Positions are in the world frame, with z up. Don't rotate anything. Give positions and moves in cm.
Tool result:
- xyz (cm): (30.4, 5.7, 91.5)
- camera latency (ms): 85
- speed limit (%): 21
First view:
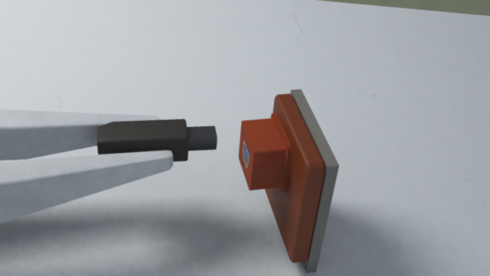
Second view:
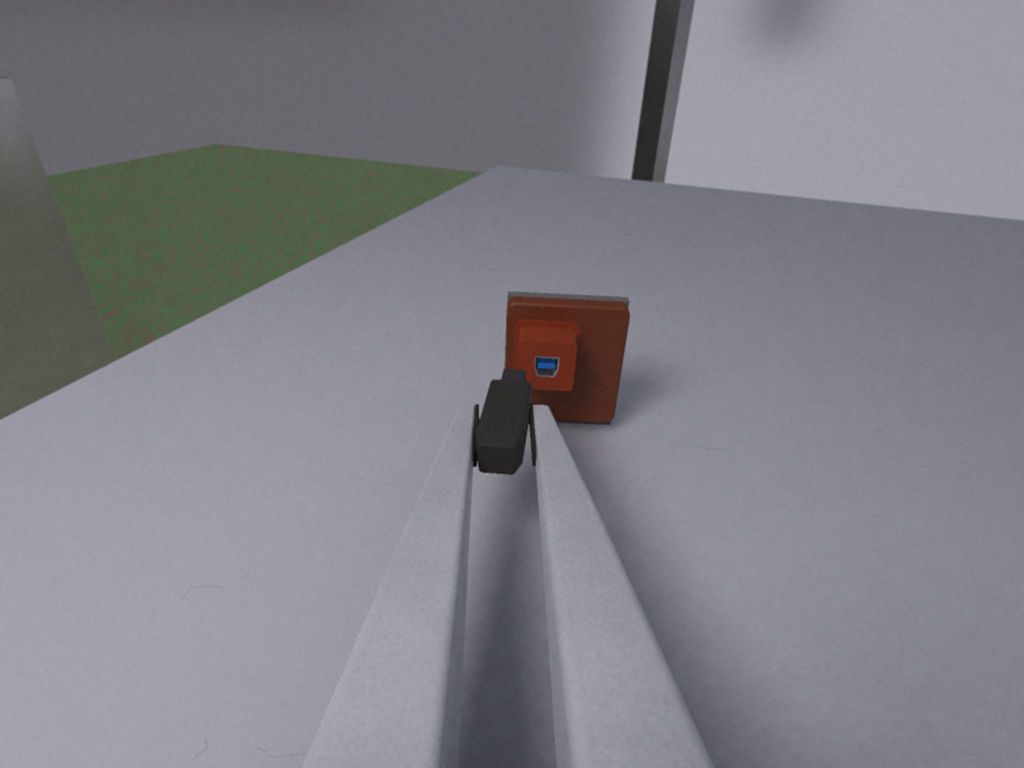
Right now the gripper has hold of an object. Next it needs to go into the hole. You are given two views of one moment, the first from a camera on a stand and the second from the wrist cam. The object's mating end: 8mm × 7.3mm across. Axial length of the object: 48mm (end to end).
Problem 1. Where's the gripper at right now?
(30.4, 5.7, 91.5)
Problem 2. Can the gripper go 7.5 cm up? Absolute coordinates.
(30.4, 5.7, 99.0)
